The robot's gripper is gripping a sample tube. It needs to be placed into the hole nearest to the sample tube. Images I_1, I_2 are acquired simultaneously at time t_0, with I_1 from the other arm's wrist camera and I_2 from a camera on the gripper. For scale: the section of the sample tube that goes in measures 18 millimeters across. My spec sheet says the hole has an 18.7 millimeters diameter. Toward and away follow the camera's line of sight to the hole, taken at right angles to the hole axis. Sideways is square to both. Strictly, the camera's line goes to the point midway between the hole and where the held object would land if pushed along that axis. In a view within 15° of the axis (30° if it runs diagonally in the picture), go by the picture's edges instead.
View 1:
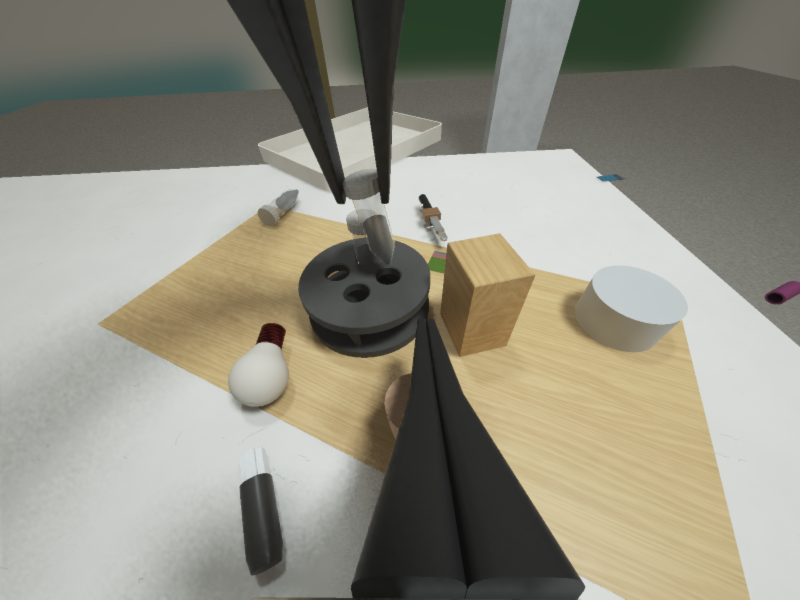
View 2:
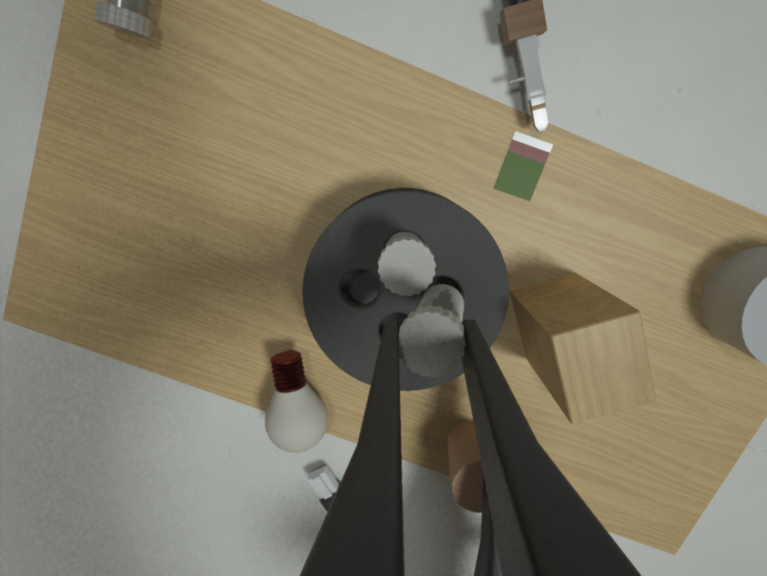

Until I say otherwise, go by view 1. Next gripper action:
Swing the sample tube's back end 10.4° right and 2.1° towards the camera, pivoting on its tip. Shift the sample tube 0.0008 m left and 0.0024 m towards the camera. Then guide it straight in.
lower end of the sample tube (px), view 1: [388, 263]
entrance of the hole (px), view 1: [388, 275]
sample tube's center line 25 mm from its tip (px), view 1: [378, 234]
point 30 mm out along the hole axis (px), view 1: [385, 241]
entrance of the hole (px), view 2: [442, 295]
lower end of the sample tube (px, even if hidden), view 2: [445, 295]
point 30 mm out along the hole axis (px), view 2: [449, 315]
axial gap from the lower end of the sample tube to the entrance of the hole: 0.0086 m
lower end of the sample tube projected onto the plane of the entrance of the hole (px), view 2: [443, 290]
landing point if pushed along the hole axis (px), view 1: [388, 272]
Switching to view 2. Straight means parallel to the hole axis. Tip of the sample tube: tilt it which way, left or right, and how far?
9.5° to the left
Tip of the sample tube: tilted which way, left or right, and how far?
9.5° to the right
